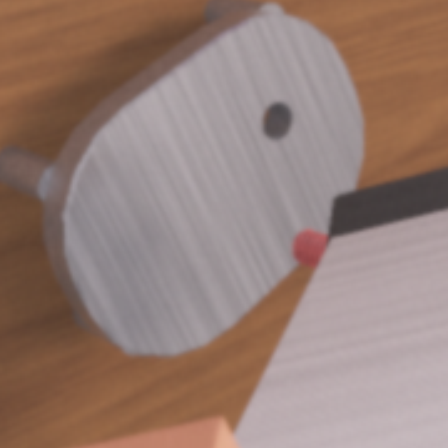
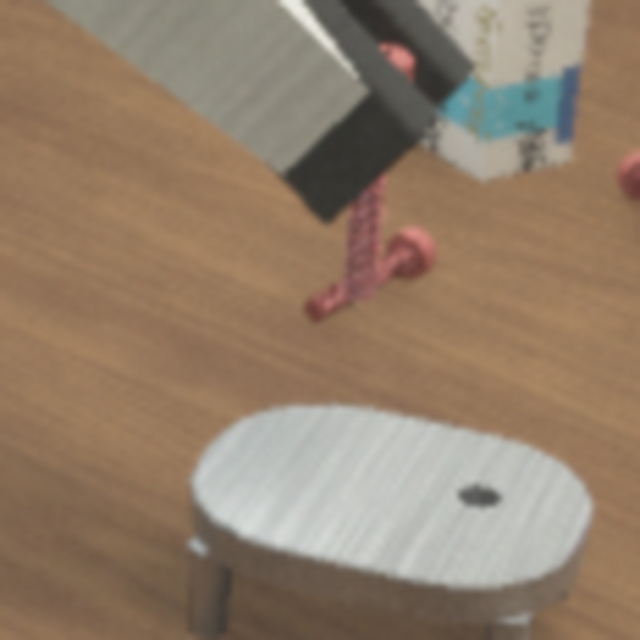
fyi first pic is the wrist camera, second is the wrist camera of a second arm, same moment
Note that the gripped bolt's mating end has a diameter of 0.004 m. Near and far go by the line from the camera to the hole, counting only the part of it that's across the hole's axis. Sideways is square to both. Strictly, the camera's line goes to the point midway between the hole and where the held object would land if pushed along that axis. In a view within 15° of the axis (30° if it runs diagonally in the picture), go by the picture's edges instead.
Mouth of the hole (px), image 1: (277, 121)
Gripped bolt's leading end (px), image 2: (358, 295)
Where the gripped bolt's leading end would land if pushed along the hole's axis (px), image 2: (346, 470)
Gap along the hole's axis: 23.1 mm
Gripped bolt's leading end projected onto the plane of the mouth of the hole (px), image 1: (187, 201)
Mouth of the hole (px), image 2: (479, 496)
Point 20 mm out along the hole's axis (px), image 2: (495, 345)
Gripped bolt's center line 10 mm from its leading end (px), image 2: (365, 213)
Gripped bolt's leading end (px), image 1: (304, 246)

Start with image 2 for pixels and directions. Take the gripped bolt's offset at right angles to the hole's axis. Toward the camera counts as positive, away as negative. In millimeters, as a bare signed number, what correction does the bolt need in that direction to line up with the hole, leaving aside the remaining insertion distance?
3.4
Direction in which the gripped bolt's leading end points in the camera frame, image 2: [-0.08, 0.83, 0.55]
